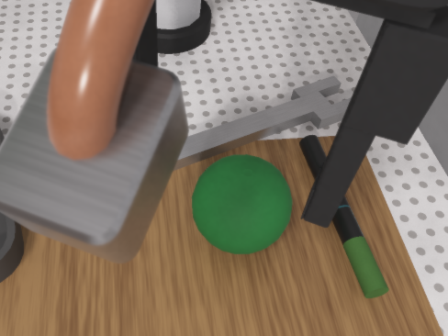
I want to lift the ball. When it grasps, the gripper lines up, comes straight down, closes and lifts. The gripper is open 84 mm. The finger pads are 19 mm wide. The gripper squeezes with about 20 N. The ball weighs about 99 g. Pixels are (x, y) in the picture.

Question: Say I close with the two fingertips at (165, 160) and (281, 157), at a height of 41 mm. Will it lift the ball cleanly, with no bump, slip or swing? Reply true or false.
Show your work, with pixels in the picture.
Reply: Way in: clear.
The fingers overlap it by 15 mm from their tips.
They only catch its edge, so the first finger pushes it aside.
Answer: false
